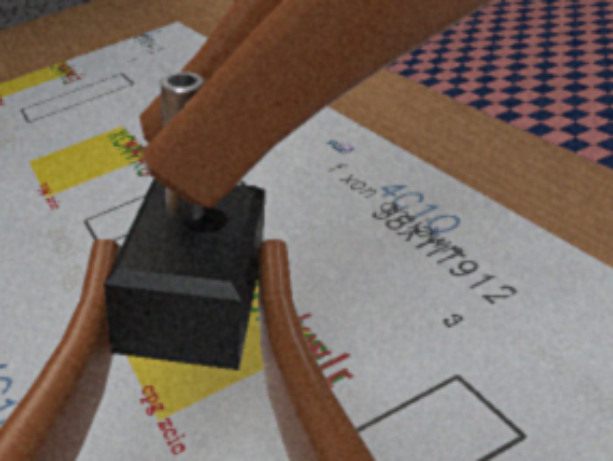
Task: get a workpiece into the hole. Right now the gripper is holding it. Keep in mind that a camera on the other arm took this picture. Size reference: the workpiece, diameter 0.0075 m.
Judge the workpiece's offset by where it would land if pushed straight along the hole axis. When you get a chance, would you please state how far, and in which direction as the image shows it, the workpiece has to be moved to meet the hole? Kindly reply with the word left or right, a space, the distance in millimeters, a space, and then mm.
right 4 mm

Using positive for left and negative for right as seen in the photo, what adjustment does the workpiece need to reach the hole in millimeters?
-4 mm

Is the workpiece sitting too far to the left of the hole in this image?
Yes
